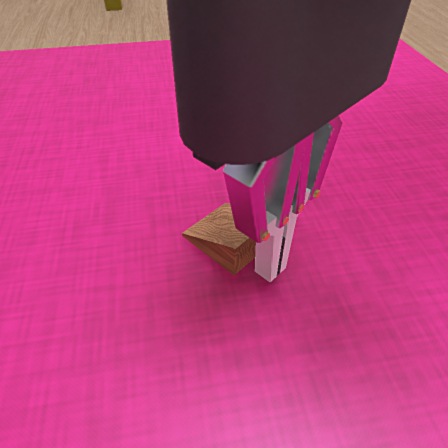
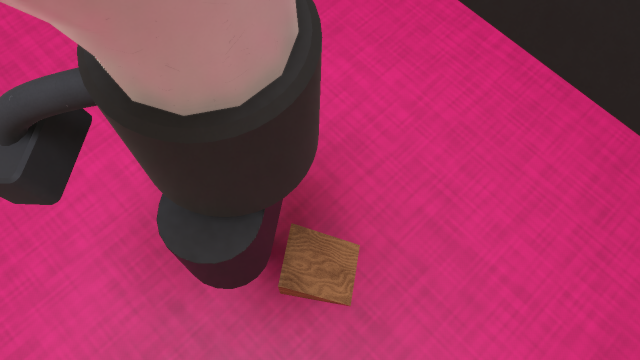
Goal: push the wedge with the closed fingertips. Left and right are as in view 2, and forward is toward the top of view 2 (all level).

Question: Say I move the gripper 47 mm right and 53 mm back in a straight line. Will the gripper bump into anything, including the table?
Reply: Yes
